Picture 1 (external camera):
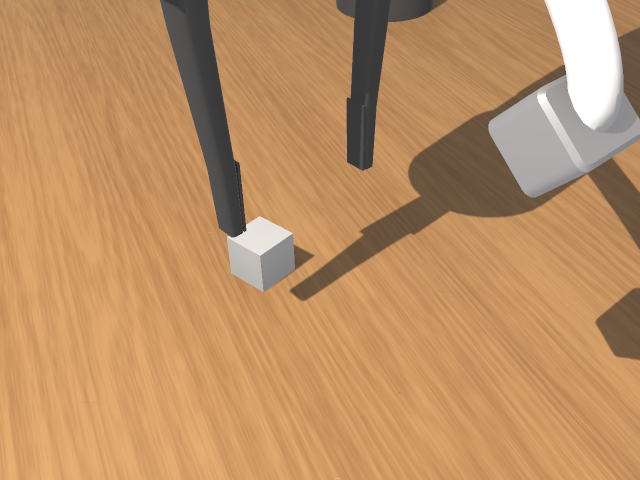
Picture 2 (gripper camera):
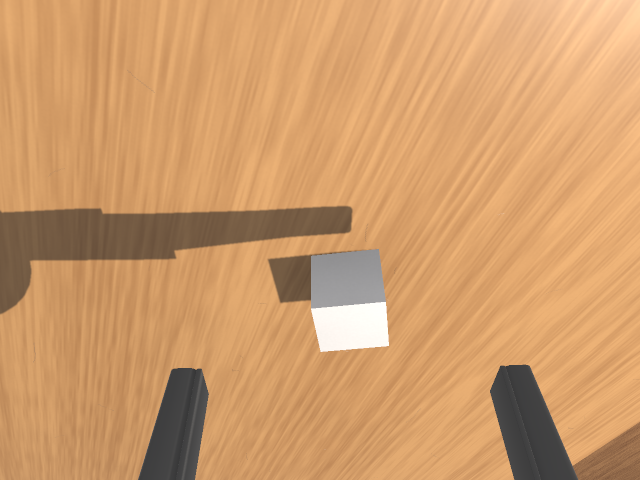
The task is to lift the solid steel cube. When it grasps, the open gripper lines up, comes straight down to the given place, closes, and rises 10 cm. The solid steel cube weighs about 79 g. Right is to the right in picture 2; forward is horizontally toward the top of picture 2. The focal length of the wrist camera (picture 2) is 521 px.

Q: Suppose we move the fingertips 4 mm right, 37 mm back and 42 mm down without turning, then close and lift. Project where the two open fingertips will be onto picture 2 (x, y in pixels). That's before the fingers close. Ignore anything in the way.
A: [254, 328] and [447, 326]

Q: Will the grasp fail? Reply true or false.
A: false

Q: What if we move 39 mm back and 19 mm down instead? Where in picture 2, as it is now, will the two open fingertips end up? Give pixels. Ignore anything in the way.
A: [234, 396] and [448, 394]

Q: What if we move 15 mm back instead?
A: [214, 414] and [479, 411]
